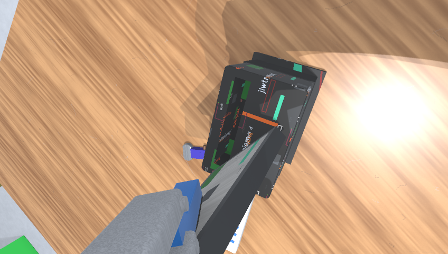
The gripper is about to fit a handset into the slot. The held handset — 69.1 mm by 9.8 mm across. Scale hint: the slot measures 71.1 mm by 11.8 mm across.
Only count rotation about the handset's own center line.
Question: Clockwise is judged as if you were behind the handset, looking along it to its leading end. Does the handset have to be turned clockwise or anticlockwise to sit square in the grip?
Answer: clockwise
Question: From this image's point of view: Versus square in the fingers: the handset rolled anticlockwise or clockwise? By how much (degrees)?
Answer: 31° anticlockwise
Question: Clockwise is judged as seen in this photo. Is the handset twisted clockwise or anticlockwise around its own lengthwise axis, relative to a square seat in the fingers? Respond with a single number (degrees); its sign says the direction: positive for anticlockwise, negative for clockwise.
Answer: +31
